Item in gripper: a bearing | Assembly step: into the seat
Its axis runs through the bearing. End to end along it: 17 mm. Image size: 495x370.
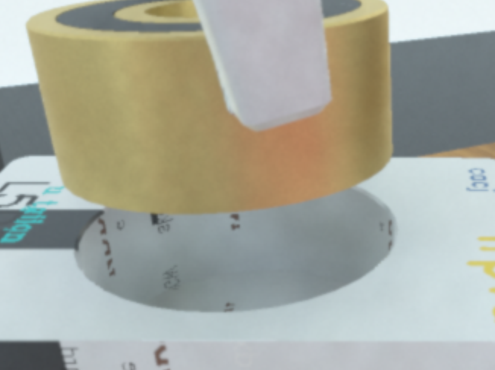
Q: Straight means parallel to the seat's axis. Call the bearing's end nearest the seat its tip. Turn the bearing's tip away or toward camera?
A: away

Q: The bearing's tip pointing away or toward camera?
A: toward
